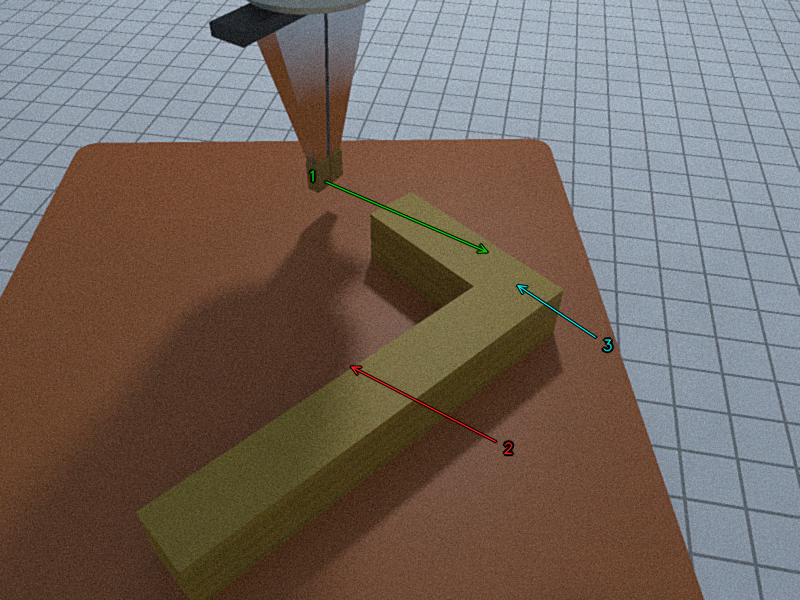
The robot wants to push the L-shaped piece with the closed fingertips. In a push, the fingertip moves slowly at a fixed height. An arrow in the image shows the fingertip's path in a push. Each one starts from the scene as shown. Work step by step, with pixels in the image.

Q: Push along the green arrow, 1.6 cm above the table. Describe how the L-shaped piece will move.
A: Center of mass: (398, 360)
Path: (325, 181) to (486, 251)
Looking along the push, its line passes 7.0 cm left of the center of mass.
Pushing on the left turns it clockwise.
Answer: It slides, and turns clockwise by about 20° (seen from above).

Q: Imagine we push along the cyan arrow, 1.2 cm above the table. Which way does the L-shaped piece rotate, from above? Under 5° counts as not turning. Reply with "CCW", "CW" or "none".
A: Center of mass: (398, 360)
Path: (595, 337) to (518, 285)
Looking along the push, its line passes 6.5 cm right of the center of mass.
Pushing on the right turns it counterclockwise.
Answer: CCW
